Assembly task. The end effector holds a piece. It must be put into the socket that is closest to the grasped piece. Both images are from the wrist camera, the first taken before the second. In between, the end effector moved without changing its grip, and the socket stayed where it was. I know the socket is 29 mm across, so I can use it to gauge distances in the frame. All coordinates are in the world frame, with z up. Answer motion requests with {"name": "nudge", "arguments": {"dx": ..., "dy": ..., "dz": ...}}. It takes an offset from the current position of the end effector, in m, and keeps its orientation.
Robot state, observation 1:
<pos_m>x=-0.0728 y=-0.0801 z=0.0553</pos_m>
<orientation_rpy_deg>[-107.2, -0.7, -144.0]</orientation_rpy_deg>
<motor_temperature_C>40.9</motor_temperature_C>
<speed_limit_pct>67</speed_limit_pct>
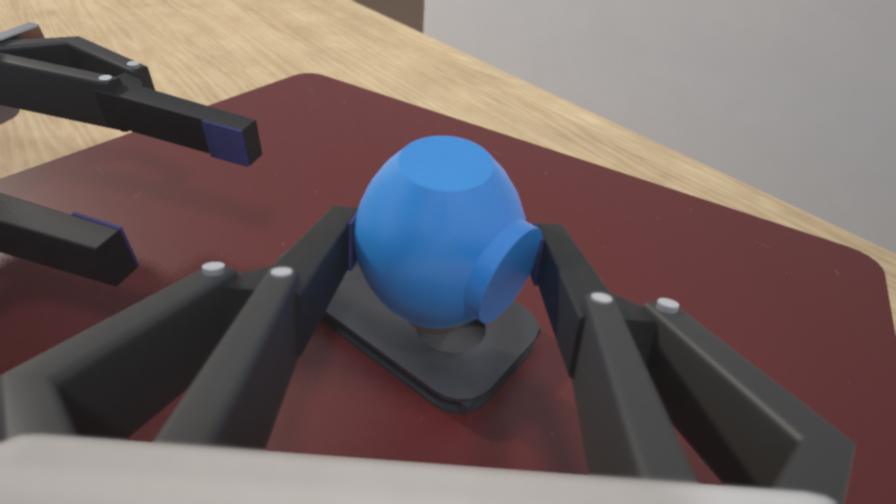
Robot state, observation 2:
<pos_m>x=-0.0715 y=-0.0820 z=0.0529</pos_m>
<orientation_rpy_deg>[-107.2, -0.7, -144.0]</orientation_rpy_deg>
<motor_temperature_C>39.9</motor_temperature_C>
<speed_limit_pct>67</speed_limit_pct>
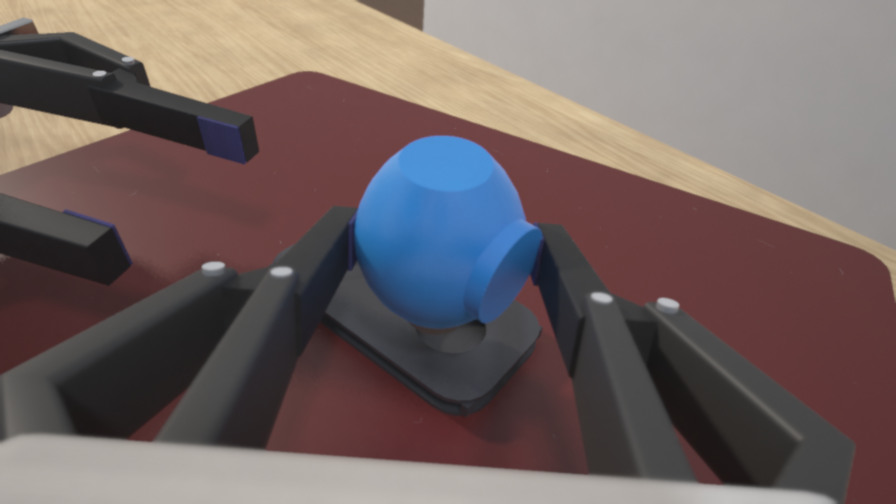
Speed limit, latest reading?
67%
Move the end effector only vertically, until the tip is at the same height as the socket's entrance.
{"name": "nudge", "arguments": {"dx": 0.0000, "dy": 0.0000, "dz": -0.0128}}
